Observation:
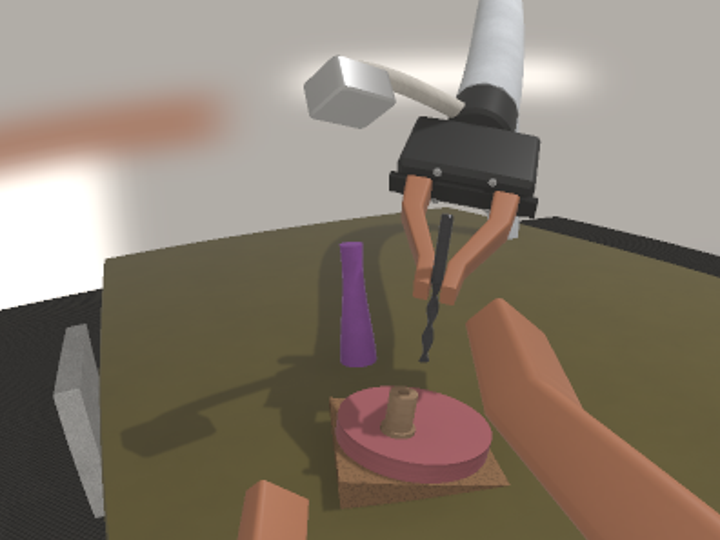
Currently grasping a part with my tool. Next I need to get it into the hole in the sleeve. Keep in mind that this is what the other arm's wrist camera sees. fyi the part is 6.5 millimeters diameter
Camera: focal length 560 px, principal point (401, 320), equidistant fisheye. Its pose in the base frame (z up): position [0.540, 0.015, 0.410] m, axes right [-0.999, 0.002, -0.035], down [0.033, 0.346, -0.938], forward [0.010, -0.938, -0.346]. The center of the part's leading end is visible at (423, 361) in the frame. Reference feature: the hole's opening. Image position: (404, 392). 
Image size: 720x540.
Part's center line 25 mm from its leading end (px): (431, 317)
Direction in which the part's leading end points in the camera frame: [-0.14, 0.94, 0.32]
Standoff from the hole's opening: 17.7 mm
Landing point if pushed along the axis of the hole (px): (418, 390)
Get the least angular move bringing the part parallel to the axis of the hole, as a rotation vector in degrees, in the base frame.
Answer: [0, -1, 0]
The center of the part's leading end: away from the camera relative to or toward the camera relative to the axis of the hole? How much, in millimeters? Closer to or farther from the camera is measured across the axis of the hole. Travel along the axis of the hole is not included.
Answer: Hard to tell from this view: probably between 2.0 mm away and 12.0 mm away. I'd look again from closer, or from another side.
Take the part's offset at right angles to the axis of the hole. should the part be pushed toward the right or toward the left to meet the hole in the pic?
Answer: toward the left
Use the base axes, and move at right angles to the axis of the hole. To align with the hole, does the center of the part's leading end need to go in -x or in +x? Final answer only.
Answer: +x
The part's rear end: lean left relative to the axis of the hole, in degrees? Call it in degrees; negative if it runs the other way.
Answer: 1
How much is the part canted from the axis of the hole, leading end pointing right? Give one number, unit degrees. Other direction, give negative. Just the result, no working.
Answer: 1
